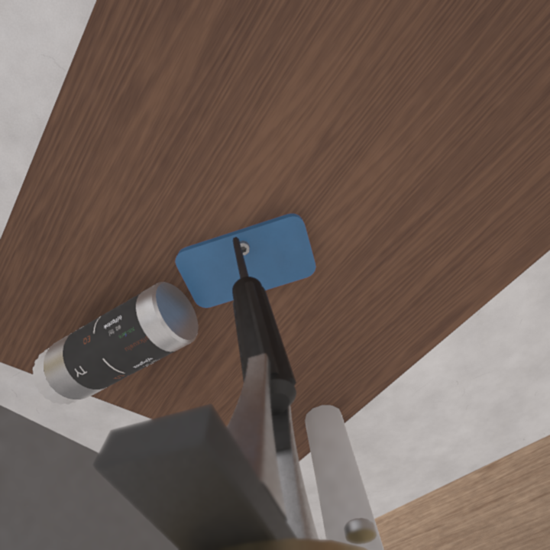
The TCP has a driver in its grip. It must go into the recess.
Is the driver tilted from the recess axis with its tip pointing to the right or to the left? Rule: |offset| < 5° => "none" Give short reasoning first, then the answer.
Tip at [235, 239]
50 mm back along its center line: [242, 268]
If it were straight, that would be at [232, 268]
The difference has a component of 9.6 px to the right
At about 1.63 px/mm, that's 9.6 / 1.63 = 5.9 mm
Its back end leans asin(5.9 / 50) = 7° that way, so its tip points to the left
Final answer: Left

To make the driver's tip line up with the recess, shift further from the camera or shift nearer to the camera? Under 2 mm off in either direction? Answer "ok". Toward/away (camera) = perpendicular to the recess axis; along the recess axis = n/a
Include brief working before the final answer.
Tip at [235, 239], recess at [243, 249]
Gap along the axis ≈ 6.0 mm
Pushed straight in, it lands at [236, 237]
Its miss has a component of 12.0 px nearer to the camera
Scale that way ≈ 1.18 px/mm
Offset = 12.0 / 1.18 = 10.2 mm
Final answer: Further

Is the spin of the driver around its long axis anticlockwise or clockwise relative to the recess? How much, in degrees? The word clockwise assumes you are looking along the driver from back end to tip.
Unclear from this view: probably between 11° clockwise and 27° anticlockwise. A closer look or another angle would help.

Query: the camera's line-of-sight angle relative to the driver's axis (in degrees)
21
